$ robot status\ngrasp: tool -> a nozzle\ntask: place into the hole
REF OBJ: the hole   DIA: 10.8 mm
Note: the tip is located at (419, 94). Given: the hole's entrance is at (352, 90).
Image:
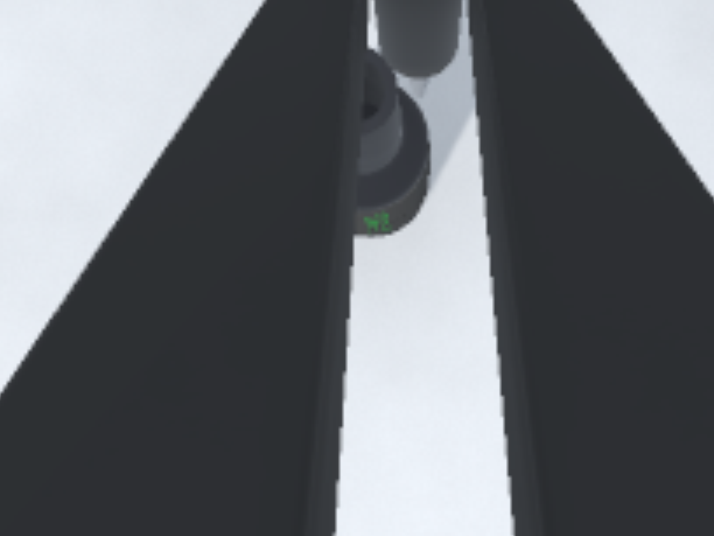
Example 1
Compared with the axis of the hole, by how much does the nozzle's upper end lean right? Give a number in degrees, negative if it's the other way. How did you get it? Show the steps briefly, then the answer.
Tip at (419, 94)
50 mm back along its center line: (418, 11)
If it were straight, that would be at (417, 10)
The difference has a component of 0.8 px right
At about 7.74 px/mm, that's 0.8 / 7.74 = 0.1 mm
Its upper end leans asin(0.1 / 50) = 0° that way
=> 0
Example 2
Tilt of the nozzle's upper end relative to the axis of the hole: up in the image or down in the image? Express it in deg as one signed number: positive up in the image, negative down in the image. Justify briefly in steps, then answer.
Tip at (419, 94)
50 mm back along its center line: (418, 11)
If it were straight, that would be at (417, 10)
The difference has a component of 0.9 px down in the image
At about 7.54 px/mm, that's 0.9 / 7.54 = 0.1 mm
Its upper end leans asin(0.1 / 50) = 0° that way
=> 0
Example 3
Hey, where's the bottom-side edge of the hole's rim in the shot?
(352, 123)
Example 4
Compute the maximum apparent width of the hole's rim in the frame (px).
66 px
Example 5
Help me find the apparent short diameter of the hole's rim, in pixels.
65 px
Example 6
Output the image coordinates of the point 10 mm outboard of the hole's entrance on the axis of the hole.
(349, 76)
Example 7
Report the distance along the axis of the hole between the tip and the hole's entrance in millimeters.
Unclear when looking along the axis: probably 0 to 5 mm. A side view would help.
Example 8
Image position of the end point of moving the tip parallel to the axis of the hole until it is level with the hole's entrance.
(419, 94)
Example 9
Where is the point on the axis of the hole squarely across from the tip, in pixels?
(352, 89)
